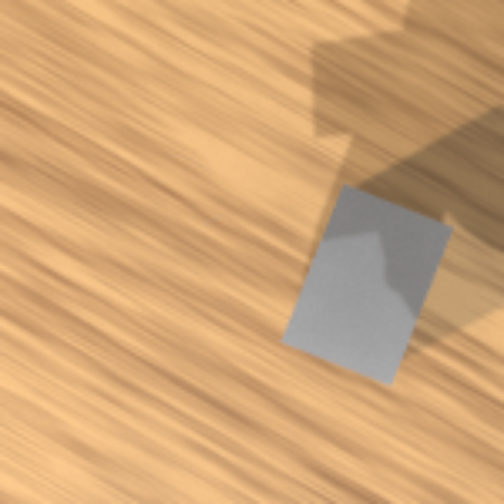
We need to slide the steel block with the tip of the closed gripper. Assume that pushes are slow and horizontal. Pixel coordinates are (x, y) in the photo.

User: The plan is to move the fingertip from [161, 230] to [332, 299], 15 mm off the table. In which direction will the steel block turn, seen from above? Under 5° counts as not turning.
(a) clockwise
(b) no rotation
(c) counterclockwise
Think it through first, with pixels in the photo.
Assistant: In the photo, it goes mostly right.
The center of mass is at [365, 282].
The push's line passes below the center of mass.
Pushing right, below the center of mass, turns it counterclockwise.
Answer: c
